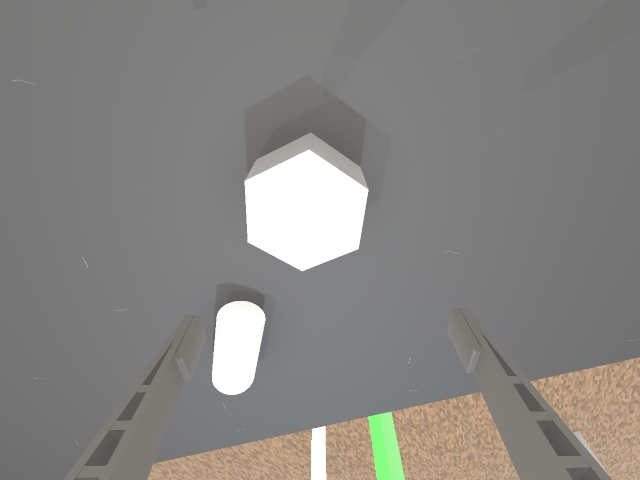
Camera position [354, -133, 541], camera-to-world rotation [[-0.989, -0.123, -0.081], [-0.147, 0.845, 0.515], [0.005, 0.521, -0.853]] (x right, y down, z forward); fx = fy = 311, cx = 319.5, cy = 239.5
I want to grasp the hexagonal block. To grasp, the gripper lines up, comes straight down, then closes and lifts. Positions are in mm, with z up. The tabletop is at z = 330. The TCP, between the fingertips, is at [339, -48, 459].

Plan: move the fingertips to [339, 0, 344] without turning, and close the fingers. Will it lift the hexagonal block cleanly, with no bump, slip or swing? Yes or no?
No
